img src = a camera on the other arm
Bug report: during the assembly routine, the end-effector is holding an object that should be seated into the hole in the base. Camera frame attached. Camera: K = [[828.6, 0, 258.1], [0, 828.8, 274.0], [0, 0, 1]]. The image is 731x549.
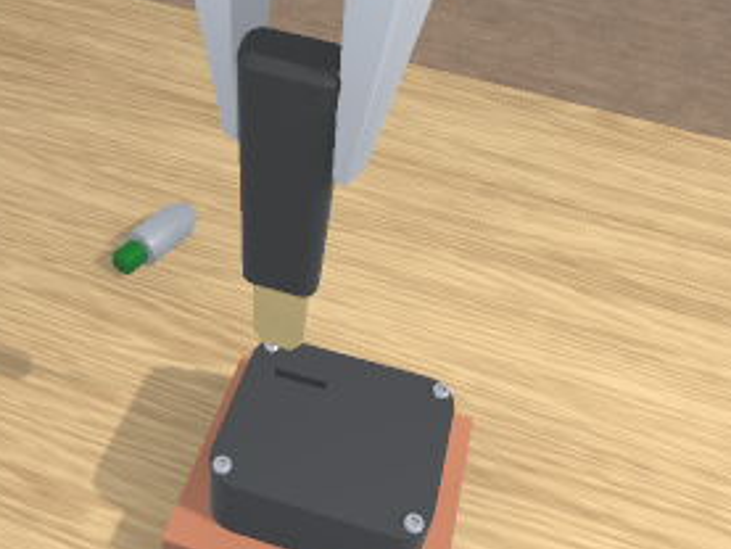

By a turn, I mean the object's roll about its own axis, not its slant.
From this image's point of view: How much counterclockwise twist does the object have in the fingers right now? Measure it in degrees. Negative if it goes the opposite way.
+15
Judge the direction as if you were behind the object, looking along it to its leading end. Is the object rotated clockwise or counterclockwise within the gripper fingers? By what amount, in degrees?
15 degrees counterclockwise
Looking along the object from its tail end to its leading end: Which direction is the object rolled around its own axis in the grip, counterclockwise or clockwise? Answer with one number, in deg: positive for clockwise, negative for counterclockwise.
-15
